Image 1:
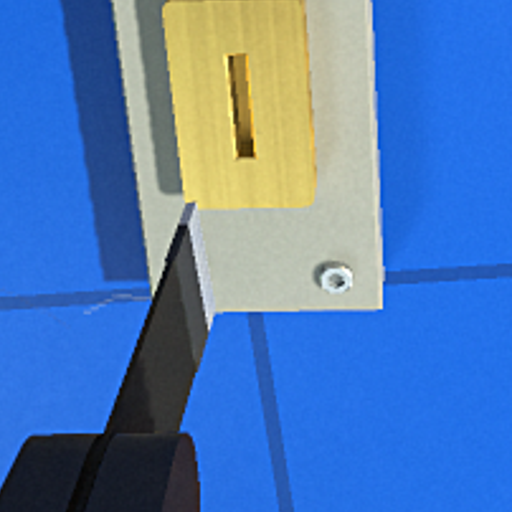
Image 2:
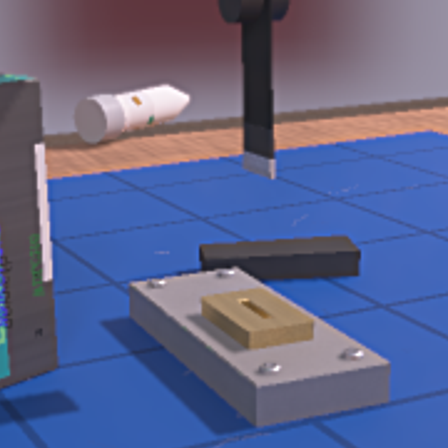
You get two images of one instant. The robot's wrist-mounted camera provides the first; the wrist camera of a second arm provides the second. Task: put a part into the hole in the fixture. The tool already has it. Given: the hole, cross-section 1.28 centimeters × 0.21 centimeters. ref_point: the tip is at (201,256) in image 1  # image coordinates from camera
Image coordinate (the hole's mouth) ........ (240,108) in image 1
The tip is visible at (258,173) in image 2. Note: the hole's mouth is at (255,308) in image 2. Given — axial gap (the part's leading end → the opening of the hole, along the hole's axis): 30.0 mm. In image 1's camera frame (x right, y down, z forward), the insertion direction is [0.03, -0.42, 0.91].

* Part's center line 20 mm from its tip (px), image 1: (158,389)
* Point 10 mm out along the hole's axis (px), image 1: (228,146)
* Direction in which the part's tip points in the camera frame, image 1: [0.05, -0.42, 0.91]
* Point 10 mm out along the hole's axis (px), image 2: (255,264)
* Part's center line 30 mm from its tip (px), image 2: (256,24)
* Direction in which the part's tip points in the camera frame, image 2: [0.05, 0.93, 0.35]
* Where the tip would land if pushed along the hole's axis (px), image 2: (258,310)
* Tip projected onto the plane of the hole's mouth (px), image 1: (241,120)
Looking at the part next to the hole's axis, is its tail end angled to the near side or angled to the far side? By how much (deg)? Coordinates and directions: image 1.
0°
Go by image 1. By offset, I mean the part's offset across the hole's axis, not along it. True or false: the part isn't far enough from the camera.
False
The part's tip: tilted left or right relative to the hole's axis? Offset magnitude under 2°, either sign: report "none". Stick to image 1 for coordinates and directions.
none
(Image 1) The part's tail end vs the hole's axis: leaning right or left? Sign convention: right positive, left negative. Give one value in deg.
-1
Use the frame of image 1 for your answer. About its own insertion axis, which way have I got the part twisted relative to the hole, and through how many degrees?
Counterclockwise, through 4 degrees.
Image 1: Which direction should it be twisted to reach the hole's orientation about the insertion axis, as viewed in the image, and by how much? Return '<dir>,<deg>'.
clockwise,4
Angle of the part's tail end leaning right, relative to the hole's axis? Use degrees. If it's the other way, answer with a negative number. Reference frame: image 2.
-1
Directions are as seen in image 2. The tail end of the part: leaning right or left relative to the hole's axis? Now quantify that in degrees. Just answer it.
Left, 1°
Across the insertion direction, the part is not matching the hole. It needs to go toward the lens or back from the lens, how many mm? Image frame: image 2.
Back from the lens, 1.4 mm.
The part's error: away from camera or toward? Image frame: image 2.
Toward the camera.
